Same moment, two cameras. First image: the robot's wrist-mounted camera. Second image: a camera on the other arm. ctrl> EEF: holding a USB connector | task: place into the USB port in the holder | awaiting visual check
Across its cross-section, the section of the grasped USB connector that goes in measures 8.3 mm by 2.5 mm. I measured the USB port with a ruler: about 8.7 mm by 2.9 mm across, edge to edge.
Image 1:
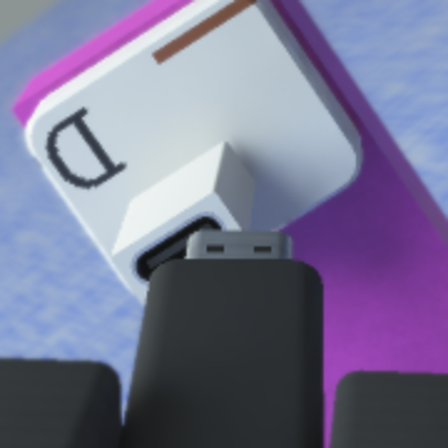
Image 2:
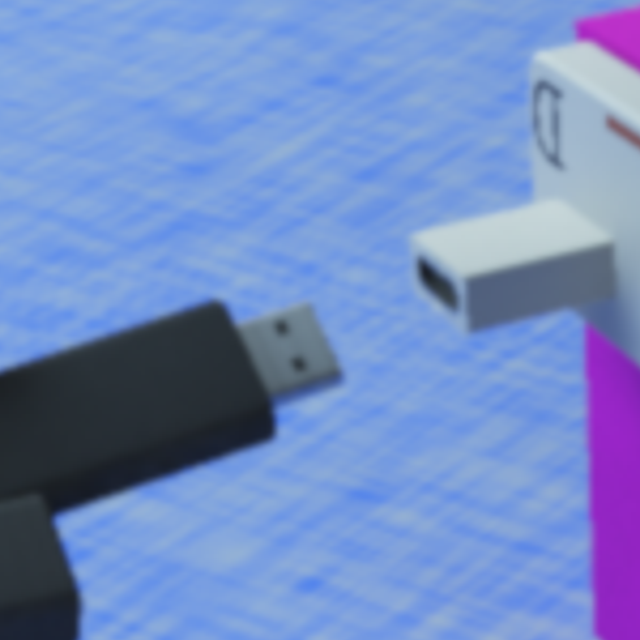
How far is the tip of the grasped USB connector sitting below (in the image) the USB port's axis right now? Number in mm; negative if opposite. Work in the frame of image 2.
2.4
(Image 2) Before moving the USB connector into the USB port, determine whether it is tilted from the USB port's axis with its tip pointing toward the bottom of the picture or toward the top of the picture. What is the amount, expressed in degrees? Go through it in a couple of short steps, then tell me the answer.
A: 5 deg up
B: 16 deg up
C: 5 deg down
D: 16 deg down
Tip at (326, 341)
20 mm back along its center line: (103, 417)
If it were straight, that would be at (102, 397)
The difference has a component of 19.7 px toward the bottom of the picture
At about 12.66 px/mm, that's 19.7 / 12.66 = 1.6 mm
Its tail end leans asin(1.6 / 20) = 5° that way, so its tip points toward the top of the picture
Answer: A
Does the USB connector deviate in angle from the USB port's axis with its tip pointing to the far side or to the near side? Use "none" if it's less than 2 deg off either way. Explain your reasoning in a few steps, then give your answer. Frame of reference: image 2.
If it were straight, the USB connector would be seen about 71° from end-on
It's seen about 76° from end-on
Its tail end leans 76 - 71 = 5° to the far side, so its tip points to the near side
Answer: near side
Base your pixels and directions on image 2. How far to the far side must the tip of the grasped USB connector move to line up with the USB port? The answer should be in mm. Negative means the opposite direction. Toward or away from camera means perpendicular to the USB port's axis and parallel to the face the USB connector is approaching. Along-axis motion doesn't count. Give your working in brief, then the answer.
Image 2: tip at (326, 341), USB port at (438, 284)
Image 1: tip at (240, 243), USB port at (178, 249)
Let g be the gap along the axis, d the offset away from image 2's camera, and s the offset downward in image 2
s ≈ 2.4 mm
In image 2 it looks 10.3 mm out along the axis: 0.93 g + 0.37 d = 10.3
In image 1 it looks -1.6 mm out along the axis: 0.37 g + 0.89 d + 0.26 s = -1.6
Solving: g = 14.5 mm, d = -8.5 mm
Answer: 8.5
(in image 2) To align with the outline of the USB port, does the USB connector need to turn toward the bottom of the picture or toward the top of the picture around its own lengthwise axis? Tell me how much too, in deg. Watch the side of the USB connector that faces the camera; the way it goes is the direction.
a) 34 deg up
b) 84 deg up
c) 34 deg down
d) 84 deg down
a
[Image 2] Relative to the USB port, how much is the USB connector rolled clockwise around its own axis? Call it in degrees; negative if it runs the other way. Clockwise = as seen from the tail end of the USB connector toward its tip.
34
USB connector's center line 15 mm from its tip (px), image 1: (231, 343)
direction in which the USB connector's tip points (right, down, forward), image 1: [-0.03, -0.28, 0.96]
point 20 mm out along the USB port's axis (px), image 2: (228, 336)
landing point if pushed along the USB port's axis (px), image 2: (479, 303)
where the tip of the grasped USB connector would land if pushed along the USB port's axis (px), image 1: (250, 184)
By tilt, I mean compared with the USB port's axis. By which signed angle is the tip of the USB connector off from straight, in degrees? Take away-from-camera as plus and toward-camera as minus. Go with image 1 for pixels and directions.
-7°
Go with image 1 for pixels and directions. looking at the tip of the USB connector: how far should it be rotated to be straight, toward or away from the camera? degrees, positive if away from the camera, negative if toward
+7°
